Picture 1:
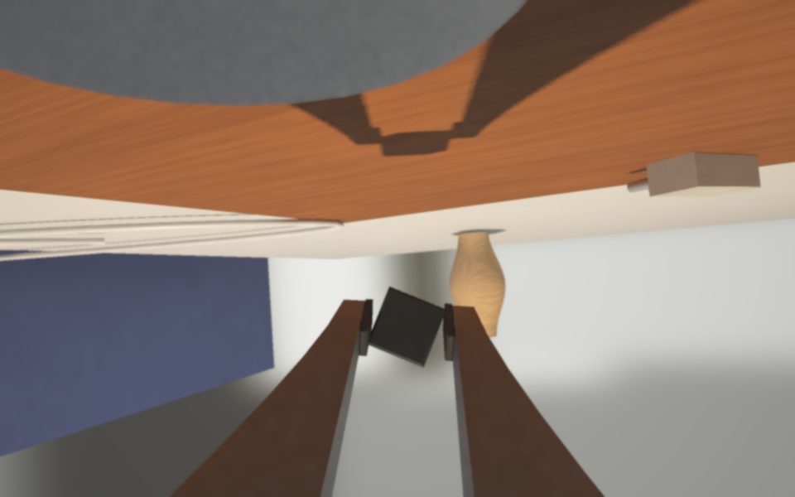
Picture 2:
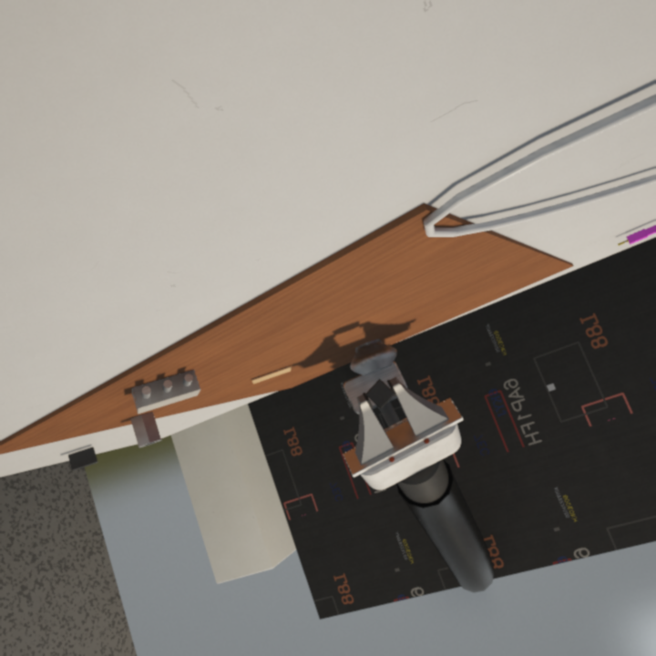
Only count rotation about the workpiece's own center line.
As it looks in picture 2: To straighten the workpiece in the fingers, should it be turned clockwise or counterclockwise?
Clockwise
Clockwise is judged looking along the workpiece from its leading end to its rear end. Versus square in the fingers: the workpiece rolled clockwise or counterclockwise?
Counterclockwise
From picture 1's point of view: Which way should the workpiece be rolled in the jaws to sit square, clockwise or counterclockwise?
Counterclockwise
